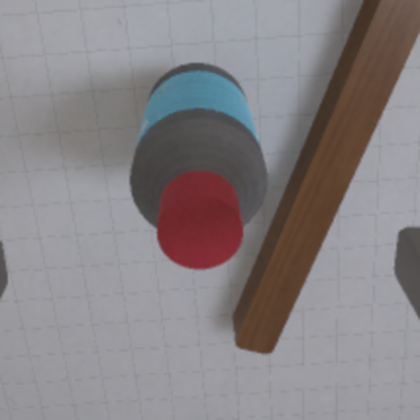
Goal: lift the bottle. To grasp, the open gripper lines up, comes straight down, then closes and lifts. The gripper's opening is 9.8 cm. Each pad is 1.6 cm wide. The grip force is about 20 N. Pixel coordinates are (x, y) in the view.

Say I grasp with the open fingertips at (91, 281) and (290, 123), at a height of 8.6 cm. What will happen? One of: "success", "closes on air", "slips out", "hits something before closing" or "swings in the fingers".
success
